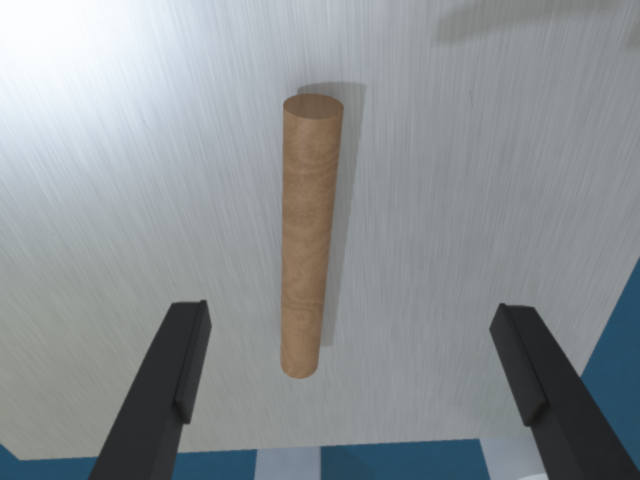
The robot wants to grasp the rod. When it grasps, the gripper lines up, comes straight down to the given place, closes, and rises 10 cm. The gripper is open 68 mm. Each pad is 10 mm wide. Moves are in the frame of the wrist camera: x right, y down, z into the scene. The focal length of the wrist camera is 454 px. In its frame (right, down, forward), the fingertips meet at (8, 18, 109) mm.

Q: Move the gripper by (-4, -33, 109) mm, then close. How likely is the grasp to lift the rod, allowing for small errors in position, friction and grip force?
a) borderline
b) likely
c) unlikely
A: c
